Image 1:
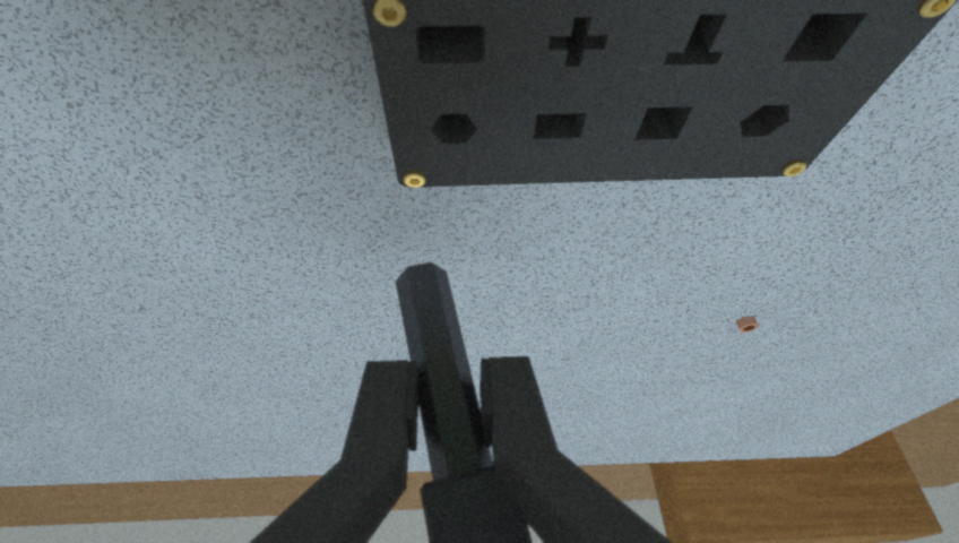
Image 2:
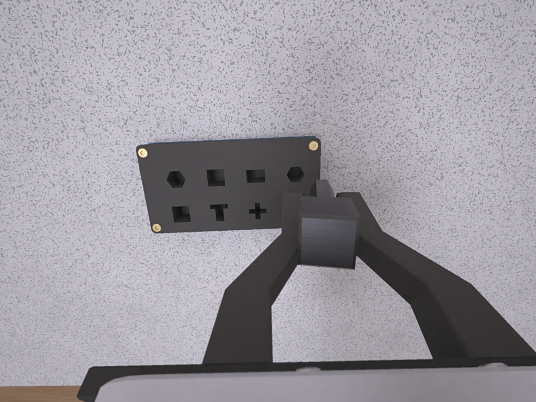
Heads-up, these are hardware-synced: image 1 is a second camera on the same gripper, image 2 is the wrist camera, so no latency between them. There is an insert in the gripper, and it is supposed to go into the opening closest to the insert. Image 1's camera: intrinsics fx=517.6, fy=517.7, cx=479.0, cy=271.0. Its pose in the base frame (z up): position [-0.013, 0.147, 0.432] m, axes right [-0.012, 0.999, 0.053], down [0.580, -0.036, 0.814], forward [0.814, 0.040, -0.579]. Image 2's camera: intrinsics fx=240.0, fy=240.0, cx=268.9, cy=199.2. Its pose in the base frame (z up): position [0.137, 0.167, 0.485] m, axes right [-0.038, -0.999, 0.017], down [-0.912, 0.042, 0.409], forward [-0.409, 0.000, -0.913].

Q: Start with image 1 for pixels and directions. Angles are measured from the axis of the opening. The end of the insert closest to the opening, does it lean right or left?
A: It leans left.
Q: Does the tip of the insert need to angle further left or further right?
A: Further right
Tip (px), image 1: x=420, y=273
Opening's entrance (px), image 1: x=454, y=129
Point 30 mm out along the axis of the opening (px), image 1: x=457, y=220
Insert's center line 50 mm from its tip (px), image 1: x=469, y=498
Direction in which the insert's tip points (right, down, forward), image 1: [-0.24, -0.86, 0.45]
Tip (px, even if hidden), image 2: x=321, y=188
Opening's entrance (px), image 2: x=295, y=174
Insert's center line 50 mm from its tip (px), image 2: x=325, y=222
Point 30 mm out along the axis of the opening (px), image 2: x=301, y=183
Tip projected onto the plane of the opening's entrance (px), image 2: x=308, y=174
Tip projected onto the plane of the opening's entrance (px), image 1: x=420, y=129
